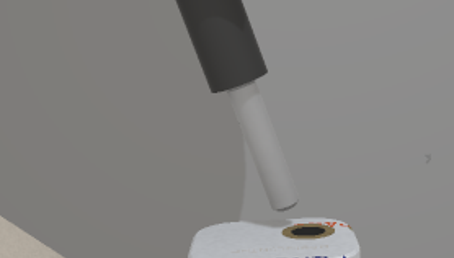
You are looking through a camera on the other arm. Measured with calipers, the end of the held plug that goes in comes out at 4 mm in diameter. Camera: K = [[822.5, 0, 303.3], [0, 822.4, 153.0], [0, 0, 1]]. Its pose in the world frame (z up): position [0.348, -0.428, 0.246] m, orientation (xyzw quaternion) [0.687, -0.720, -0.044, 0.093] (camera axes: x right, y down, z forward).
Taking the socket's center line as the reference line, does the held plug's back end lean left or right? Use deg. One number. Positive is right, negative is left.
-17.4
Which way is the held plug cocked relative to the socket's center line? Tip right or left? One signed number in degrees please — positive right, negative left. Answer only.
17.4
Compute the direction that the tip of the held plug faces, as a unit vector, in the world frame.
[-0.95, -0.30, -0.02]
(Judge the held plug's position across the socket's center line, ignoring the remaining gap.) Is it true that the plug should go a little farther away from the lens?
No
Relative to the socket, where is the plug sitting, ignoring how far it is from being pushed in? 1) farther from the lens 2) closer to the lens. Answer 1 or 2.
1
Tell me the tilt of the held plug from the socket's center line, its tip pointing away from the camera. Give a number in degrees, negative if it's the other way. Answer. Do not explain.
2.5
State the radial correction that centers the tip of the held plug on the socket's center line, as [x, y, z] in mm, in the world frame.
[0.0, -2.5, 2.7]
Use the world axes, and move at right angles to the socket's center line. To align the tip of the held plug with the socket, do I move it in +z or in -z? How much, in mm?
2.7 mm +z
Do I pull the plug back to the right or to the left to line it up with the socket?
right
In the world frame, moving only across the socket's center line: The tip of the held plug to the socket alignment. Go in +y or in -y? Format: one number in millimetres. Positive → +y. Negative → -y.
-2.5
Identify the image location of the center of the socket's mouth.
(308, 231)
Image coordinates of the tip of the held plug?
(286, 207)
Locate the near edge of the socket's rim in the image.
(308, 236)
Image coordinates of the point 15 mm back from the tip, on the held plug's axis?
(247, 103)
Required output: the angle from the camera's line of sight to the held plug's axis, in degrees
73.9
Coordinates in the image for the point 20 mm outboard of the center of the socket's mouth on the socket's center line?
(302, 80)
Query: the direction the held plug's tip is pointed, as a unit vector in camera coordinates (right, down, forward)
[0.34, 0.91, 0.22]
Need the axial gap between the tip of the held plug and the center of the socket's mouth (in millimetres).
2.8
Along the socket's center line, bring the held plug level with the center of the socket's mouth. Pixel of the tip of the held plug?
(287, 227)
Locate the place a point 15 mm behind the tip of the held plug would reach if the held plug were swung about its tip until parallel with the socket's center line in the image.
(281, 96)
